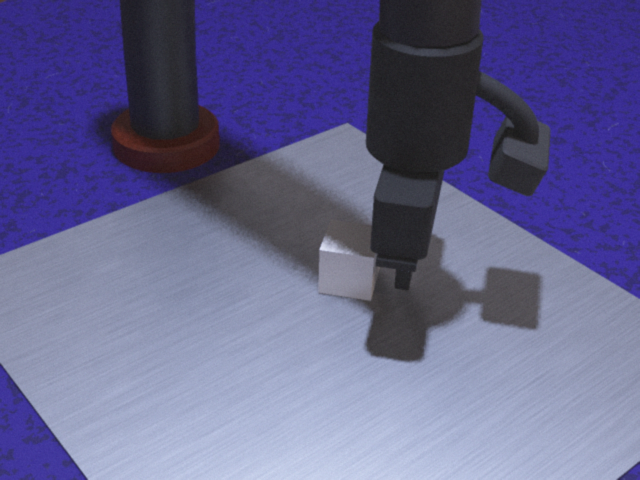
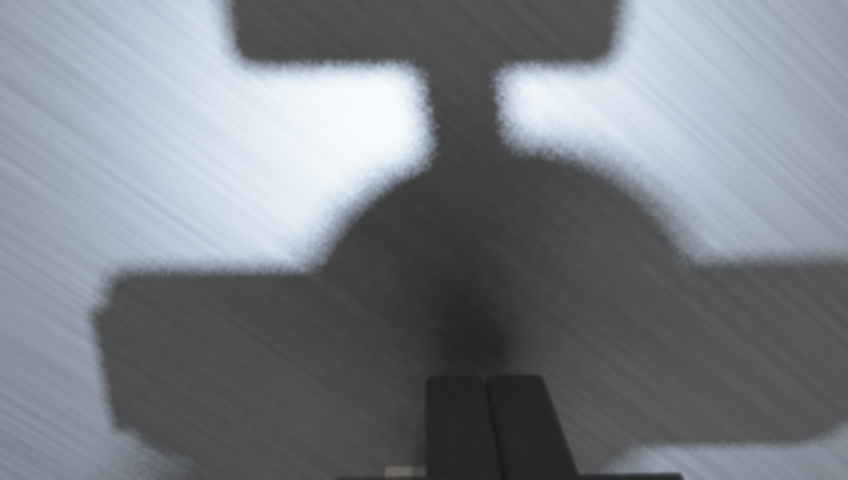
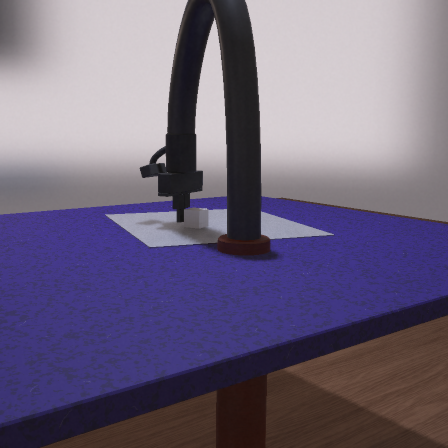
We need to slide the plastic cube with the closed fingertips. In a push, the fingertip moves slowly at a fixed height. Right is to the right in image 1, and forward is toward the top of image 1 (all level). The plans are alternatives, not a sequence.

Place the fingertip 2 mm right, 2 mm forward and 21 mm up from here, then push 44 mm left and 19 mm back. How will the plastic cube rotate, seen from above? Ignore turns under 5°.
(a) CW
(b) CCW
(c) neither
a

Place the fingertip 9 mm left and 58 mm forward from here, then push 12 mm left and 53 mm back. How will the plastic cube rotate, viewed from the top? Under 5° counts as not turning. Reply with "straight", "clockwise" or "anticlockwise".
clockwise

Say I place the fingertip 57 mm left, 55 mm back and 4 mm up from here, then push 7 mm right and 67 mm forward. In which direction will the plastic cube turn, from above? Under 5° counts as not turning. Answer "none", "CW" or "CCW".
CW

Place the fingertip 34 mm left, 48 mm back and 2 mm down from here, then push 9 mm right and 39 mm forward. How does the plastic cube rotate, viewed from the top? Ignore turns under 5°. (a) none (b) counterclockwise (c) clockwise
b

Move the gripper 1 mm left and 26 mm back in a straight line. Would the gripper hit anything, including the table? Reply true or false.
false

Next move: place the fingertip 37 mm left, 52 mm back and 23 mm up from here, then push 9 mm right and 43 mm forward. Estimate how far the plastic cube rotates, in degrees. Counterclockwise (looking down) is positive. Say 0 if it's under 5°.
20

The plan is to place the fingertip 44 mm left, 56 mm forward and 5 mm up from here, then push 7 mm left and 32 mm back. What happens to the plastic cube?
It slides, and turns counterclockwise by about 35° (seen from above).
